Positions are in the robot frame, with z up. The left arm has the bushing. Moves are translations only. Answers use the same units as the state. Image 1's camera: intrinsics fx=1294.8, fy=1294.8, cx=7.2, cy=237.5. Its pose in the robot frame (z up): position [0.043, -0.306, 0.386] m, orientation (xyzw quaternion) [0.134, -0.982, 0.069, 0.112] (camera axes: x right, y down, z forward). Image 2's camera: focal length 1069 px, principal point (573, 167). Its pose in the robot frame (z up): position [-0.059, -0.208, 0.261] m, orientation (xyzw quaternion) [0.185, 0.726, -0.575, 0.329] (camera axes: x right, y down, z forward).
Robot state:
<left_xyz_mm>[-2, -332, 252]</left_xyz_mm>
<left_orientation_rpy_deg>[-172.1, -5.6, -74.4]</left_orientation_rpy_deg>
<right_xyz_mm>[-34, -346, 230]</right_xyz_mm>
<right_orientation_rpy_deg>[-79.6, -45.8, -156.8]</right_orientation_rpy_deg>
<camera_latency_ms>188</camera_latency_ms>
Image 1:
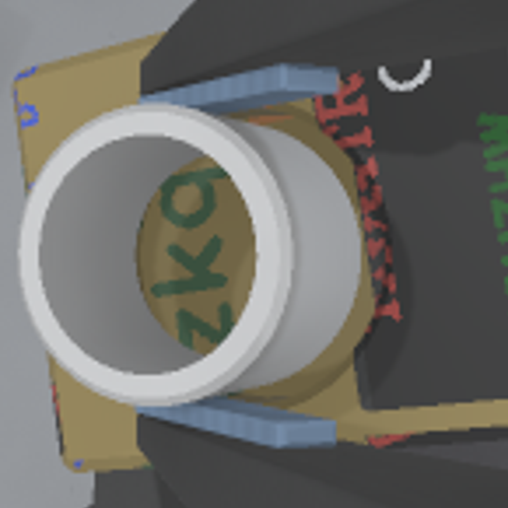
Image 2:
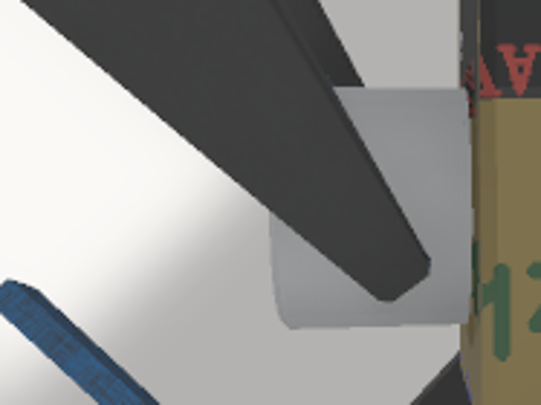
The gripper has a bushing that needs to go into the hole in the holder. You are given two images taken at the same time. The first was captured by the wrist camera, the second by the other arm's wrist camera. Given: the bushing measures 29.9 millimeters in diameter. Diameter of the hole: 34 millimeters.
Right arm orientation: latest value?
[-79.6, -45.8, -156.8]
